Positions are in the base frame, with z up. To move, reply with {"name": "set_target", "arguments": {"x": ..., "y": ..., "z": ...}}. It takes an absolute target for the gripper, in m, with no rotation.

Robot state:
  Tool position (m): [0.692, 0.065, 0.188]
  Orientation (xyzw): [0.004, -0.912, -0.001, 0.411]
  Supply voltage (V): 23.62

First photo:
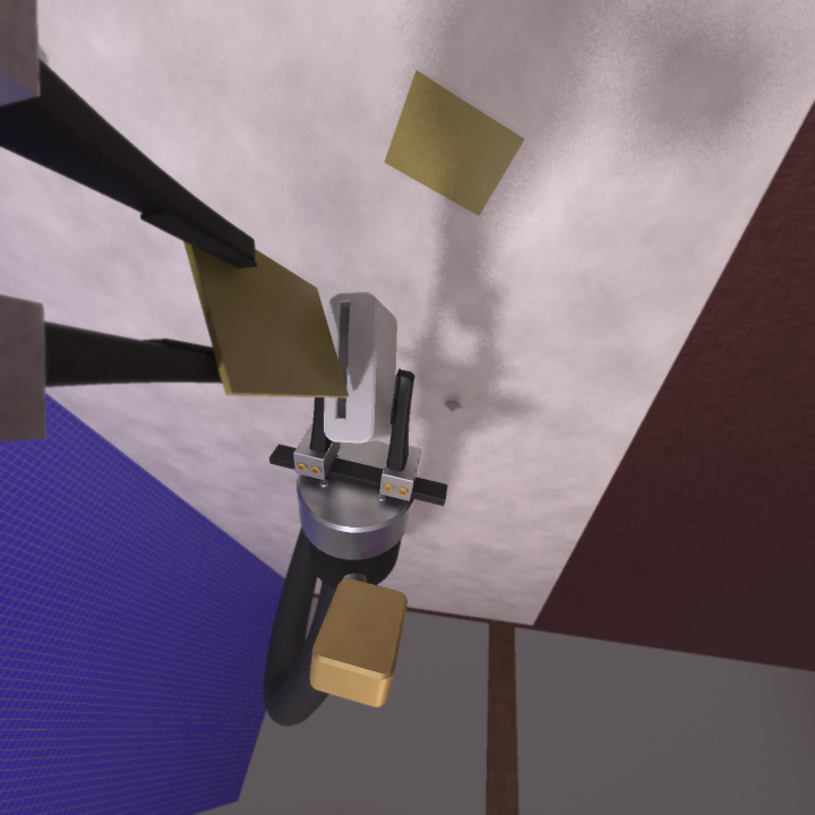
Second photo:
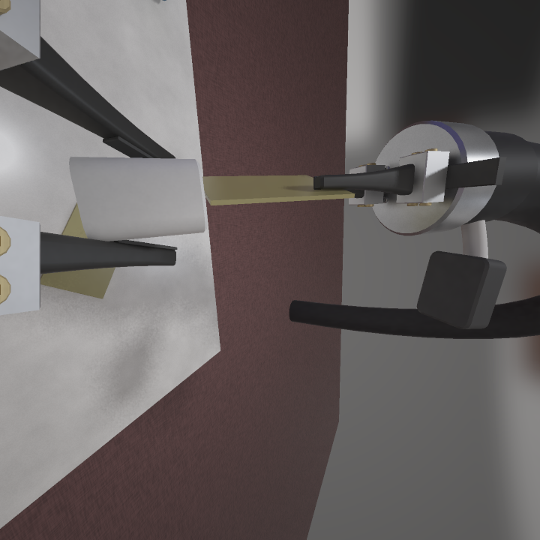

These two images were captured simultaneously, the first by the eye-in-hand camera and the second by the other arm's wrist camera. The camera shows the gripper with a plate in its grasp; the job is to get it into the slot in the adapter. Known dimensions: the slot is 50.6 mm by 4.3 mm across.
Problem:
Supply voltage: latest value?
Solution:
23.62 V
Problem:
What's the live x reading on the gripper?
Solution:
0.692 m
